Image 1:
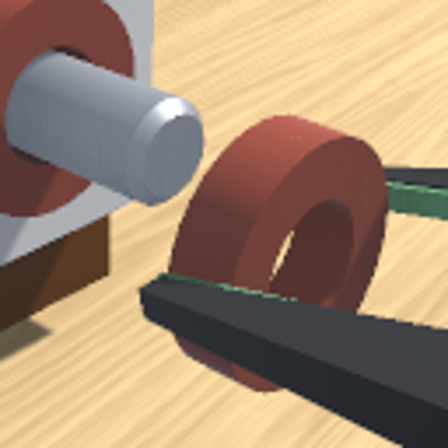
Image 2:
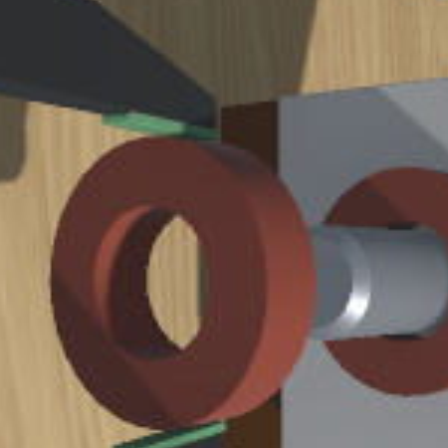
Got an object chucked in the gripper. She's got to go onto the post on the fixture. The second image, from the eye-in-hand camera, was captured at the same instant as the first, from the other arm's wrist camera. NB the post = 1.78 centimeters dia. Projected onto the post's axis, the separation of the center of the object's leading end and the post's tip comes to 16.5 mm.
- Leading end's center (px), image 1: [252, 241]
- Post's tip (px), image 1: [174, 156]
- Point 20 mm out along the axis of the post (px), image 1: [275, 198]
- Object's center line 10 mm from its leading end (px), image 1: [306, 264]
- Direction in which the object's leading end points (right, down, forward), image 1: [-0.74, -0.35, 0.57]
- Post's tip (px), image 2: [314, 282]
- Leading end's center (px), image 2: [201, 281]
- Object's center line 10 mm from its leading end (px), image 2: [154, 283]
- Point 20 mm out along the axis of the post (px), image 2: [232, 283]
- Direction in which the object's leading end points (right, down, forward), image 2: [0.51, -0.03, 0.86]
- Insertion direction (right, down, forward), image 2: [0.51, -0.01, 0.86]
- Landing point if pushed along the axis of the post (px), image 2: [268, 280]
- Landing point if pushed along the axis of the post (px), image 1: [172, 205]

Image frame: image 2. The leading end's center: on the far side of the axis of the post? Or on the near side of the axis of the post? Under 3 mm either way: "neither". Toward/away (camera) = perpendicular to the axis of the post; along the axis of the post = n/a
Far side

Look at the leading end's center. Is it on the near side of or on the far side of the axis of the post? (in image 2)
Far side
